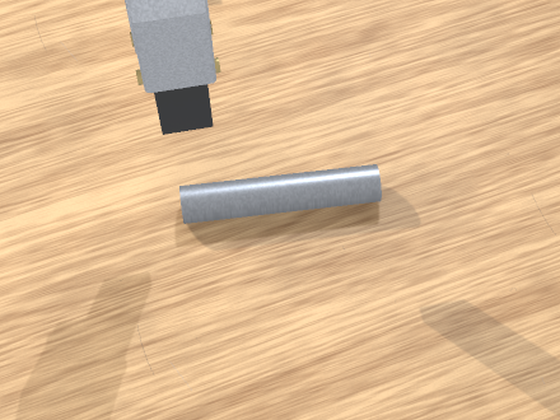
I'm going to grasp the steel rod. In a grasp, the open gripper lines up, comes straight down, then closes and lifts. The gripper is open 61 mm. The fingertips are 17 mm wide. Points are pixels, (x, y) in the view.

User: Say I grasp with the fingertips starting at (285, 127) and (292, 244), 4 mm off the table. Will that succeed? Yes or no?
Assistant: Yes
